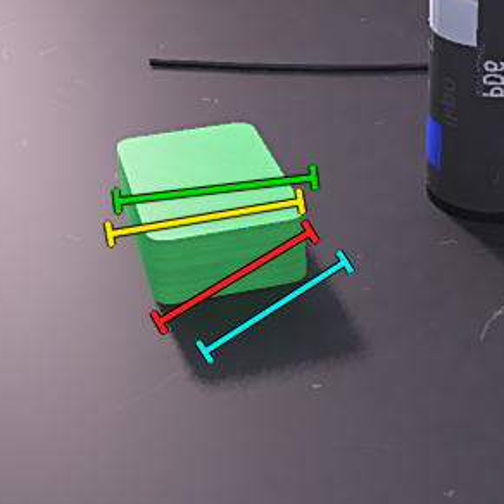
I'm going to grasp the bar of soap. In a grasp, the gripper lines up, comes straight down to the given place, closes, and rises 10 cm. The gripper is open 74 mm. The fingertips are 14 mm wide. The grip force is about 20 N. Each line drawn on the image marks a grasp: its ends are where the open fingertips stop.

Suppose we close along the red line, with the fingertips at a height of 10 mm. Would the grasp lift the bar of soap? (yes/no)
no
